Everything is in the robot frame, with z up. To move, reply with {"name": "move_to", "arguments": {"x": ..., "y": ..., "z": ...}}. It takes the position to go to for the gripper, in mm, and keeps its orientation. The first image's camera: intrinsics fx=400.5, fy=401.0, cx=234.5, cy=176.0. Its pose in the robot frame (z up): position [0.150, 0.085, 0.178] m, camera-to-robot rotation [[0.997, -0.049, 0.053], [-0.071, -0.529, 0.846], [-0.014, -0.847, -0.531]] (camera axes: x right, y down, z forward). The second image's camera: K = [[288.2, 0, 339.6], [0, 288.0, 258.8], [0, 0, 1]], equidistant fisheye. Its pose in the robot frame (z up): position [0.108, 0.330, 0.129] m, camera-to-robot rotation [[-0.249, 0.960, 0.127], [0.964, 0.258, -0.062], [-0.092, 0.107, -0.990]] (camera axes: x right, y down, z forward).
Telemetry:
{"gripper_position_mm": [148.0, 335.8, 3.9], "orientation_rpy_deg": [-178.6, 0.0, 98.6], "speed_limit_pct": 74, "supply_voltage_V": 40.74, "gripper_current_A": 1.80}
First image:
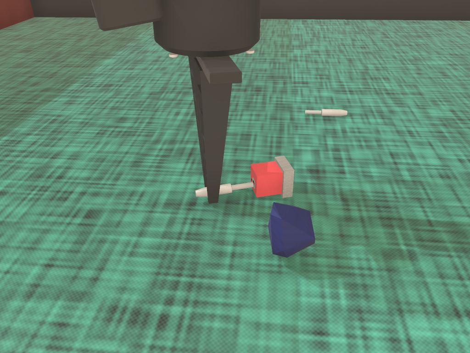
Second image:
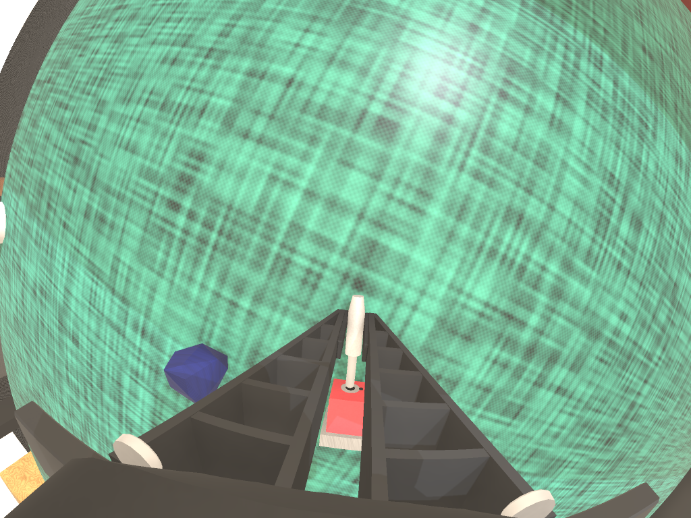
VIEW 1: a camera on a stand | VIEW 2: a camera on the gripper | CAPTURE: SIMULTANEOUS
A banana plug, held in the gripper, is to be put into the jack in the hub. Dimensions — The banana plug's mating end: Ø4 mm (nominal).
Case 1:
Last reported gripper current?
1.80 A

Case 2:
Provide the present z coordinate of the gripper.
3.9
